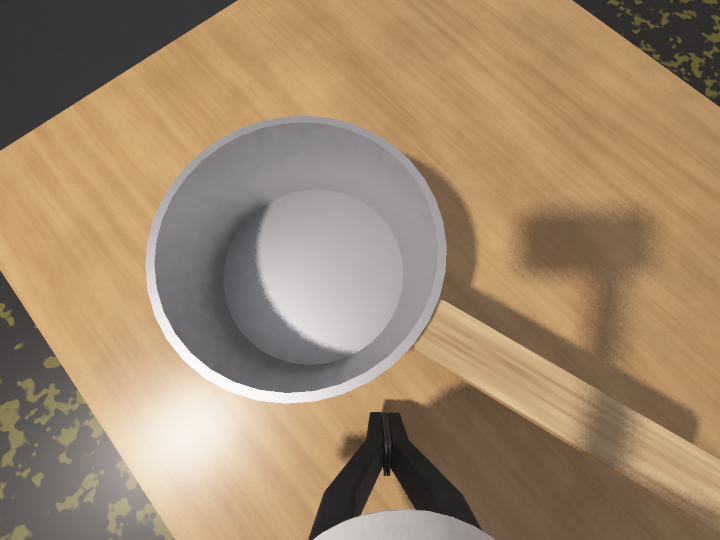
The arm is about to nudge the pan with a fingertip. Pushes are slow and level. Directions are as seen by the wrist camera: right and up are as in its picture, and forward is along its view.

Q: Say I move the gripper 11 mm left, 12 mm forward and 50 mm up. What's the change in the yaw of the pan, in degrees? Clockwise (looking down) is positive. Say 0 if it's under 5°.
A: -6

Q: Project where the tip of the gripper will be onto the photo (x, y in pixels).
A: [361, 317]
